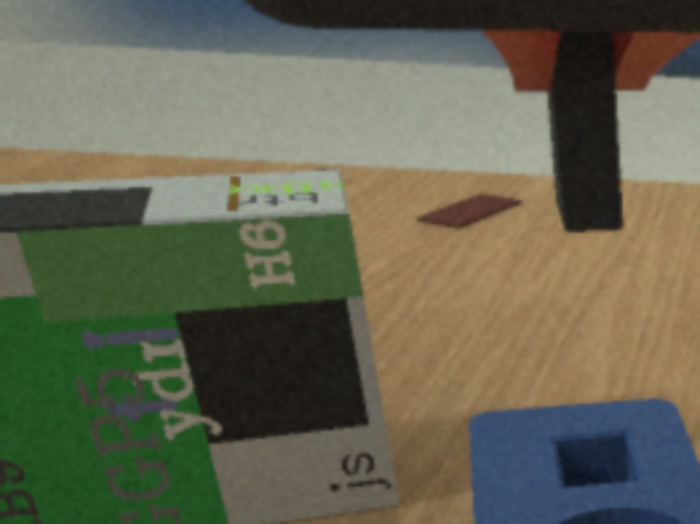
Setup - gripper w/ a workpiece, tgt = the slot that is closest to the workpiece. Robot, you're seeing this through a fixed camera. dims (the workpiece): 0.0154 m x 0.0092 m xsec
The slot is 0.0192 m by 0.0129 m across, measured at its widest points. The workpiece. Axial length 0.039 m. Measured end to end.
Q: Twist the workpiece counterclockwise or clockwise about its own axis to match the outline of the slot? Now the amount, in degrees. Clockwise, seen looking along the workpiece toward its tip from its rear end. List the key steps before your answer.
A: Across its tip, its midline runs from (564, 219) to (613, 218)
Matched to the slot, that would run from (564, 219) to (613, 218)
So it's rolled about 0°
So: 0 degrees

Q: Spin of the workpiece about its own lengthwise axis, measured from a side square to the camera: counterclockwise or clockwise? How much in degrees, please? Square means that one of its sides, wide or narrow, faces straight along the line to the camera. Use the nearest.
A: 5 degrees counterclockwise

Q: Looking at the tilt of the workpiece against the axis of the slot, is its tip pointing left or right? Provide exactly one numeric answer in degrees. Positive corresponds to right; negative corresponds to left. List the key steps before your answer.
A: Tip at (589, 218)
20 mm back along its center line: (580, 89)
If it were straight, that would be at (580, 89)
The difference has a component of 0.3 px left
At about 6.68 px/mm, that's 0.3 / 6.68 = 0.0 mm
Its rear end leans asin(0.0 / 20) = 0° that way
So: 0
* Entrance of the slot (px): (596, 457)
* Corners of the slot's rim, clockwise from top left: (555, 437), (625, 431), (639, 478), (564, 485)

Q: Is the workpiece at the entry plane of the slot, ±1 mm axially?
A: No
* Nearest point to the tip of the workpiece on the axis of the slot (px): (579, 218)
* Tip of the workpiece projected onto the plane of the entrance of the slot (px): (605, 457)
